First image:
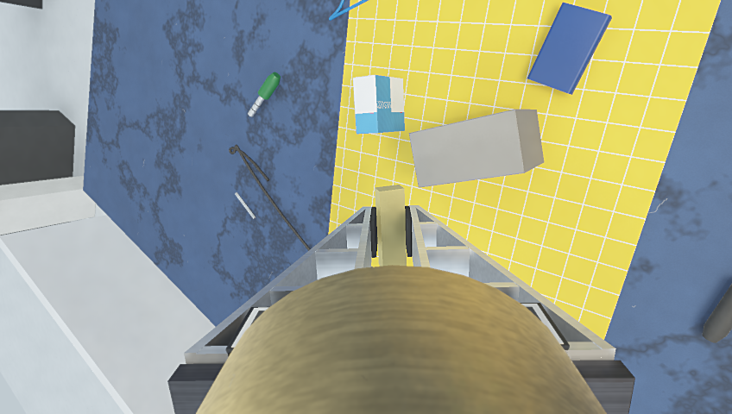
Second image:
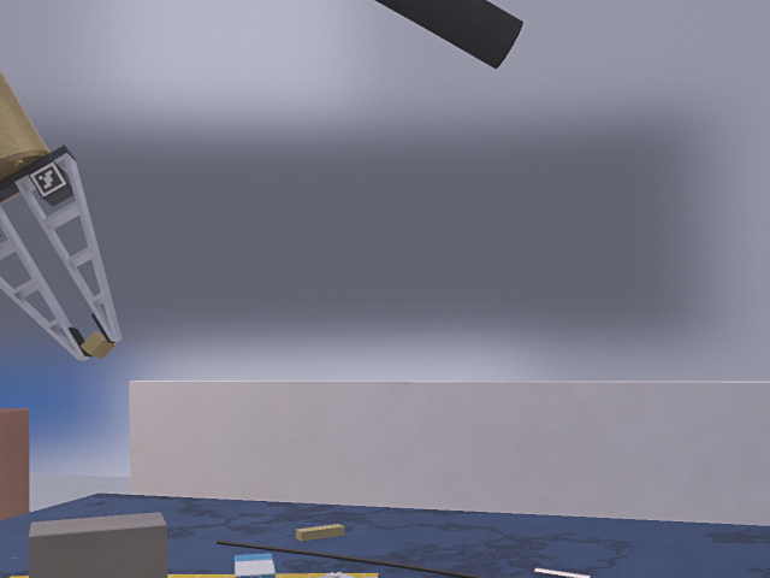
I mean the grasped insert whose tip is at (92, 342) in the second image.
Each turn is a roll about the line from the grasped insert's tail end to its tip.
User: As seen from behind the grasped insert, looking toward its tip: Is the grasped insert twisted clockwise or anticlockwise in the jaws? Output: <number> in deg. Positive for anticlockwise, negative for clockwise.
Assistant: -18

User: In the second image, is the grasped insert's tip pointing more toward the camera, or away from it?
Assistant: Toward

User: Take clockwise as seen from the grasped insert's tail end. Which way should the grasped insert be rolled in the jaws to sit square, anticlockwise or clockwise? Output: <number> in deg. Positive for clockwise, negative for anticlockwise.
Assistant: -18

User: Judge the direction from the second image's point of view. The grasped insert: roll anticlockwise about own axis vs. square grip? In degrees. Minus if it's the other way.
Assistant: +18
